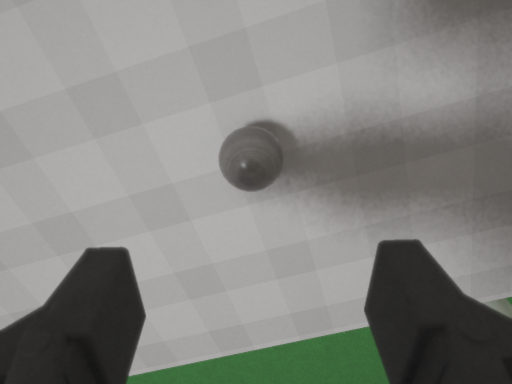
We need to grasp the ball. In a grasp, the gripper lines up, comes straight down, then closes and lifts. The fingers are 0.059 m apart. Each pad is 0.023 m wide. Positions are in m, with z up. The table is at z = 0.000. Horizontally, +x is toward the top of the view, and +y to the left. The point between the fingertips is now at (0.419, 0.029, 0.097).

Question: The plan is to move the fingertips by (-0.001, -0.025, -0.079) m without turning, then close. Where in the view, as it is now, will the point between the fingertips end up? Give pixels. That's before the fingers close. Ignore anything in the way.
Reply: (307, 151)

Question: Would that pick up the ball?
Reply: No.

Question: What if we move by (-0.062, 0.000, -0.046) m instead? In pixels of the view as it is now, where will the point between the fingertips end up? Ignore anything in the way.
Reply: (253, 303)

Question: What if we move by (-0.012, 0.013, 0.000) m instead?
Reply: (207, 313)

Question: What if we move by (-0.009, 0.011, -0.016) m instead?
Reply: (218, 265)

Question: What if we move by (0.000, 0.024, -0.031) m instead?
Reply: (179, 212)
